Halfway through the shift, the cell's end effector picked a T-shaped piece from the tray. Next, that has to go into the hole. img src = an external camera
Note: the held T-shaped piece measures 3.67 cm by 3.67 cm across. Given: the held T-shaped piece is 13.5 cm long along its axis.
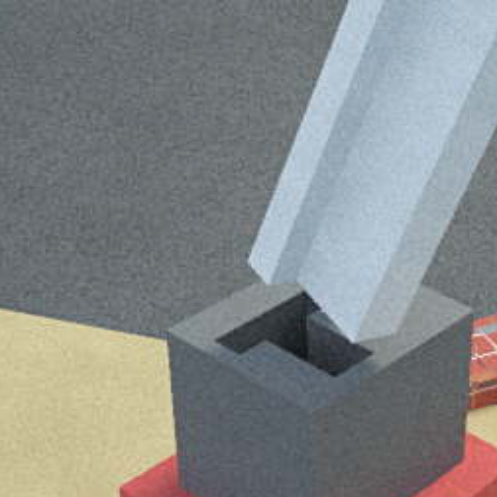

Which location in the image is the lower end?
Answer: x=334, y=298
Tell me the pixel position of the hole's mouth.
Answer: x=306, y=339
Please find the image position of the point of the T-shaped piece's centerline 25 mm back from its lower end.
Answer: x=365, y=228
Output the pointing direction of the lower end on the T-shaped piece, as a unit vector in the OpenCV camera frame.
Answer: [-0.40, 0.69, 0.60]
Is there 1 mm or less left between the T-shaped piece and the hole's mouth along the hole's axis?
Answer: no
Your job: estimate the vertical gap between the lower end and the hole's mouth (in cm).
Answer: 1.31
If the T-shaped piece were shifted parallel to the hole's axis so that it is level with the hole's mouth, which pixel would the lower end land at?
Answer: x=334, y=336
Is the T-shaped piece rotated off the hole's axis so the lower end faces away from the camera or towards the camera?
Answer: away
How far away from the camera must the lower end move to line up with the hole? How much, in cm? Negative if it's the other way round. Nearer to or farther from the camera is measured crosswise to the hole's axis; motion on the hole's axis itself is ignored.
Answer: -0.13
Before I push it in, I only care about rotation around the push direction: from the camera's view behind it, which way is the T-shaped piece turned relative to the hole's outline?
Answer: Clockwise
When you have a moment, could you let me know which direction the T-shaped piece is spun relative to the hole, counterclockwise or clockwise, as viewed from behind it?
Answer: Clockwise
